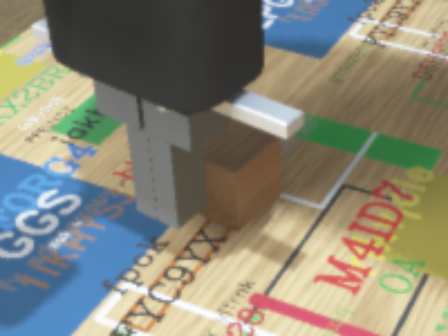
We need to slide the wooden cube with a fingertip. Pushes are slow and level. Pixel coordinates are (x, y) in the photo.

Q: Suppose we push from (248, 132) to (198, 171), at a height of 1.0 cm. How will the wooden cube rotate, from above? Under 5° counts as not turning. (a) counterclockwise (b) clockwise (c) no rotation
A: a
